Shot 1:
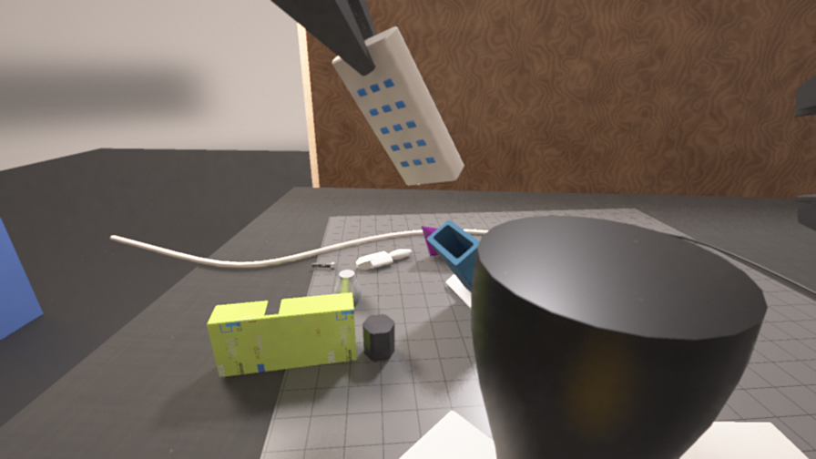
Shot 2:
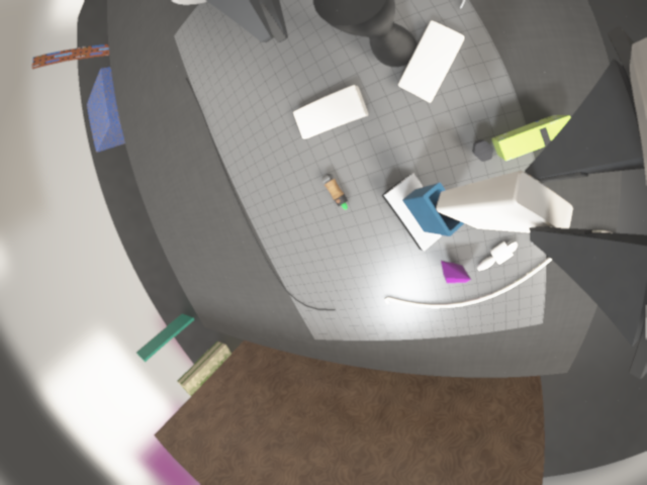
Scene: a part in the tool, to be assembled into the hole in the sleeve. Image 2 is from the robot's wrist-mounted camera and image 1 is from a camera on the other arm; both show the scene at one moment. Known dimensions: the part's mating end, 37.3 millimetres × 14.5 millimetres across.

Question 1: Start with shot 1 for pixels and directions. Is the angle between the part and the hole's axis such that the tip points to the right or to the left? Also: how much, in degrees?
left, 4°

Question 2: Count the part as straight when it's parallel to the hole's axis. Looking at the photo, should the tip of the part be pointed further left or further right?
It should be pointed further right.

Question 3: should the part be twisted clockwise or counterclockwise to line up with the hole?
clockwise

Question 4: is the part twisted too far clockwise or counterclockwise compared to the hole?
counterclockwise

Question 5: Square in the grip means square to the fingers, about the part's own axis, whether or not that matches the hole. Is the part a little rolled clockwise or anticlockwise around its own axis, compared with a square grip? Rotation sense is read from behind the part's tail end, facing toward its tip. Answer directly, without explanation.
clockwise

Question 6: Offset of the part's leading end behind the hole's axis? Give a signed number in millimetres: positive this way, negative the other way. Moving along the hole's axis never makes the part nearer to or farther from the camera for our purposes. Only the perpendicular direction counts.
-5.5

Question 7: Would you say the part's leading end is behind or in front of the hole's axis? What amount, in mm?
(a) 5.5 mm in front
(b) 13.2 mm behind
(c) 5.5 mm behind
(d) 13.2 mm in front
a

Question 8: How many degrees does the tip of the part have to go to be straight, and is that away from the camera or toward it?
3°, toward the camera
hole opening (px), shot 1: [452, 240]
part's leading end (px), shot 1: [434, 176]
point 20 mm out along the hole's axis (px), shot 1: [438, 221]
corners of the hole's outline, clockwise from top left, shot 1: [431, 237], [447, 223], [475, 244], [457, 259]
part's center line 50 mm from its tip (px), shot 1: [395, 105]
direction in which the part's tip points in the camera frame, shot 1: [0.47, 0.68, 0.56]
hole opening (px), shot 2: [445, 209]
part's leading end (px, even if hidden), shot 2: [461, 210]
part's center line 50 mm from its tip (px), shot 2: [502, 207]
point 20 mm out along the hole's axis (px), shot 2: [456, 209]
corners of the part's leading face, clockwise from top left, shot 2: [441, 192], [483, 210], [478, 227], [436, 209]
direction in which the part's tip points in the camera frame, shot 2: [0.07, -0.09, 0.99]
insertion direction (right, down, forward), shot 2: [-0.02, -0.10, 0.99]
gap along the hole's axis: 52.2 mm
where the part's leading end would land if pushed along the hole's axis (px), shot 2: [429, 211]
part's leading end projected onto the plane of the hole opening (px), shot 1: [472, 232]
